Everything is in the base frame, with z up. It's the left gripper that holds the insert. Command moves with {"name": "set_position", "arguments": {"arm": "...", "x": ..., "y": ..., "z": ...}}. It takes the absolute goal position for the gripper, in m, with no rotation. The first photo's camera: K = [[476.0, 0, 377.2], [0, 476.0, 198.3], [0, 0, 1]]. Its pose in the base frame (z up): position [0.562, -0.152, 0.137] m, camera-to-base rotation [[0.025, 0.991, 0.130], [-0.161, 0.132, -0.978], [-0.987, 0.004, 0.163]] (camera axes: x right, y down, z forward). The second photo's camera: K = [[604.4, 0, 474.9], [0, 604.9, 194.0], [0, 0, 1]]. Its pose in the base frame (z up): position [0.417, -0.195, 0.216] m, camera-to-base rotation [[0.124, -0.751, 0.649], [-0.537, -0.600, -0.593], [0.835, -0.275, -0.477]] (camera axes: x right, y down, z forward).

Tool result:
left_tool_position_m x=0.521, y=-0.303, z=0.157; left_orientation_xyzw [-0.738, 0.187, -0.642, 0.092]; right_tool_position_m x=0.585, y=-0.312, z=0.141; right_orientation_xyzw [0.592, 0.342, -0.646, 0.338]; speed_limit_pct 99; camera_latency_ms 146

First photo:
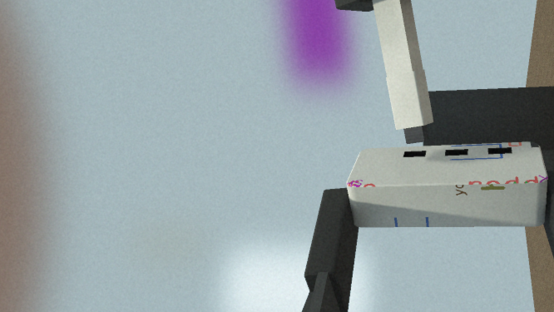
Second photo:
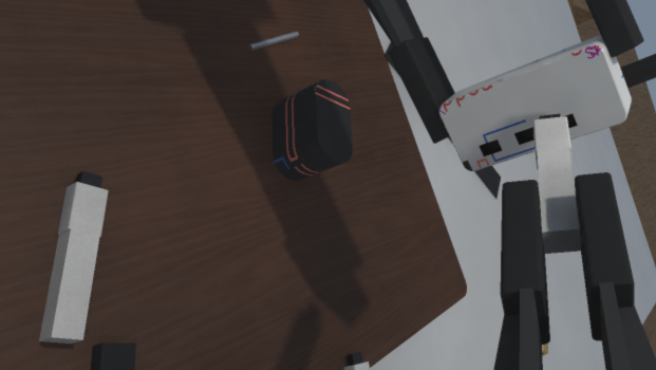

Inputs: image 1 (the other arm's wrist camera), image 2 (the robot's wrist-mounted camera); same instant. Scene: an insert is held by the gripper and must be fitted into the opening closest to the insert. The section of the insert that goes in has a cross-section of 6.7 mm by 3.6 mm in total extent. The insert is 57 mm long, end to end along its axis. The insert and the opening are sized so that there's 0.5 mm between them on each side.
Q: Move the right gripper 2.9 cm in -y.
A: {"name": "set_position", "arguments": {"arm": "right", "x": 0.585, "y": -0.341, "z": 0.141}}
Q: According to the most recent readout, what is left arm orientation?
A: [-0.738, 0.187, -0.642, 0.092]
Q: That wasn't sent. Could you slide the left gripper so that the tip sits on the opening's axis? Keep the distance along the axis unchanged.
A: {"name": "set_position", "arguments": {"arm": "left", "x": 0.519, "y": -0.307, "z": 0.159}}
